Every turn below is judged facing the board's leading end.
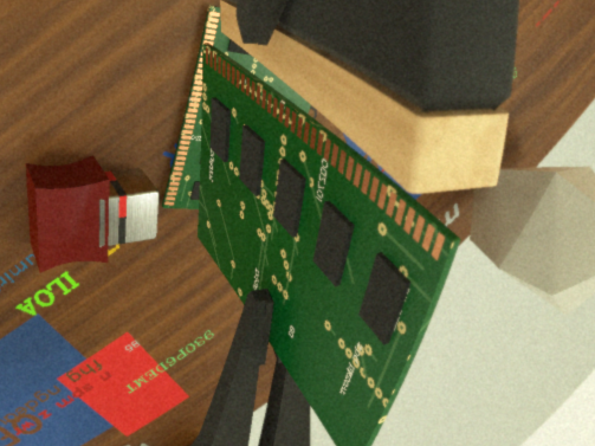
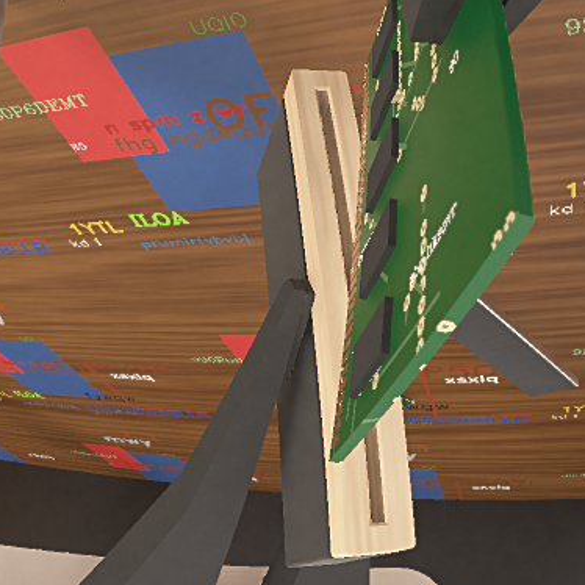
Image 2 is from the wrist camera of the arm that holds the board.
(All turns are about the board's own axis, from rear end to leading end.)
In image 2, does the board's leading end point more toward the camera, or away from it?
Away

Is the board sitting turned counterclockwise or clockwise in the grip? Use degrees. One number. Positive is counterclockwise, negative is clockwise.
15

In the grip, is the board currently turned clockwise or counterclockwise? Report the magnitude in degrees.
Counterclockwise, 15 degrees
